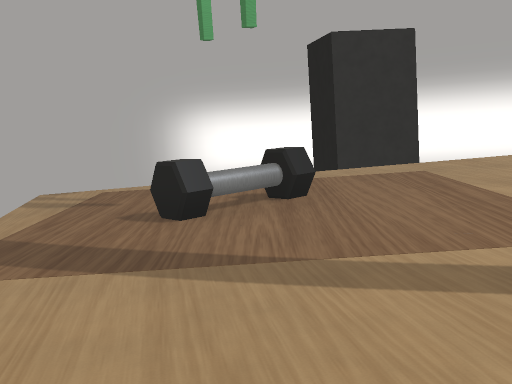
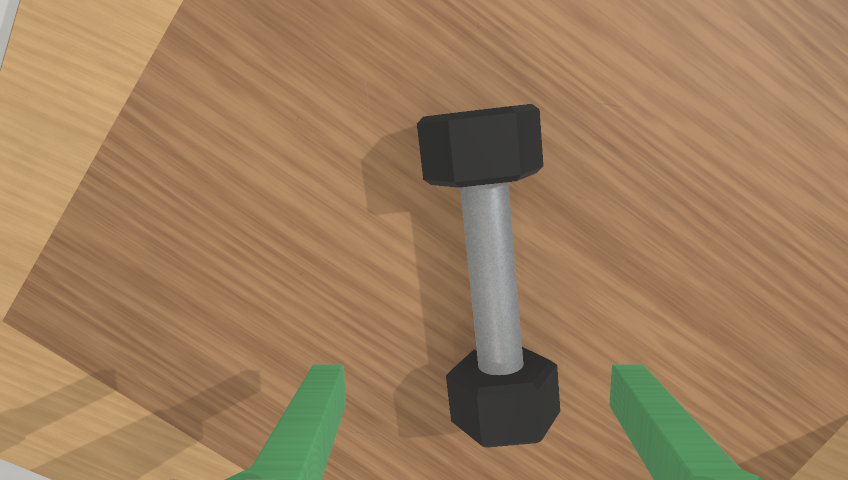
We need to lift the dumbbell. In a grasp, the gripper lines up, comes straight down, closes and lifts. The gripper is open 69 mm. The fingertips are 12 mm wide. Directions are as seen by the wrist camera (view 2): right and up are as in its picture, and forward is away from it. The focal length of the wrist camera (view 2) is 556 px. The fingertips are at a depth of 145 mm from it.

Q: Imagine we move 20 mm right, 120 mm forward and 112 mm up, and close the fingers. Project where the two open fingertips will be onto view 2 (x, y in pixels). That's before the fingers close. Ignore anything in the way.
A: (422, 85) and (567, 83)

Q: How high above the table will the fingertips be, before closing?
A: 27 mm

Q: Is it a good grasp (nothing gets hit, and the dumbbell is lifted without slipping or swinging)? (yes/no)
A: no
